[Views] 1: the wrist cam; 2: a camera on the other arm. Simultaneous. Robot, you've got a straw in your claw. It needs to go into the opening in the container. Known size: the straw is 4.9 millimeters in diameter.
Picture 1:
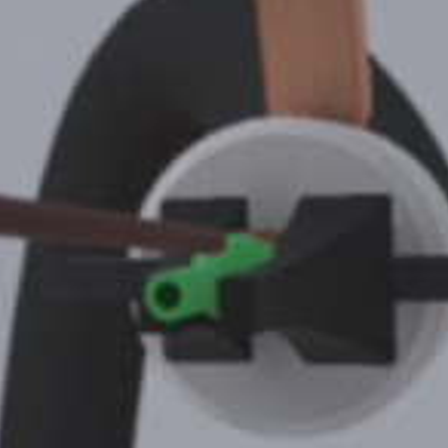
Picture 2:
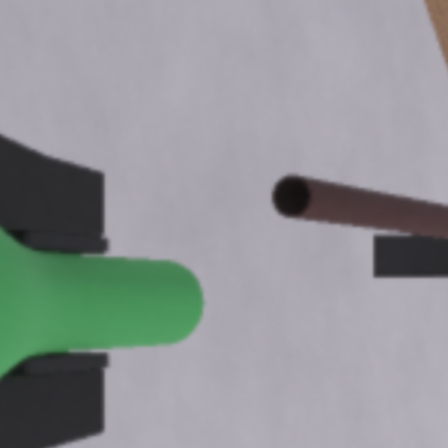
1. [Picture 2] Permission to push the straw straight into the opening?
Not yet. Tilt the straw's back end 4.0° away from the viewer, pivoting on its leading end. Move the straw 13.0 mm toward the bottom of the picture and 9.3 mm away from the viewer. Then guide it straight in.
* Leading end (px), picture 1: (213, 242)
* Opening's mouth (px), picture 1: (167, 296)
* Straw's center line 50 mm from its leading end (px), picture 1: (137, 233)
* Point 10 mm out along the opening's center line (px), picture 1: (153, 300)
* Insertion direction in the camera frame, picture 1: [0.34, 0.00, 0.94]
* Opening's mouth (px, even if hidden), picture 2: (165, 302)
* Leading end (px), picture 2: (292, 196)
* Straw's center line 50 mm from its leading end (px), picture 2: (421, 217)
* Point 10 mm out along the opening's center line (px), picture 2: (198, 302)
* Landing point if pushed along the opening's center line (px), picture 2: (258, 189)
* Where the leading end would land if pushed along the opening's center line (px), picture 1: (227, 239)
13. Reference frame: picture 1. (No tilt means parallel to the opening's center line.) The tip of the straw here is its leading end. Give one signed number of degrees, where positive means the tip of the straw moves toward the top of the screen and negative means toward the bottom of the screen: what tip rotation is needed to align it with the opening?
4.0
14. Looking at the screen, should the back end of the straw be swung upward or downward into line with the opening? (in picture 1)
downward
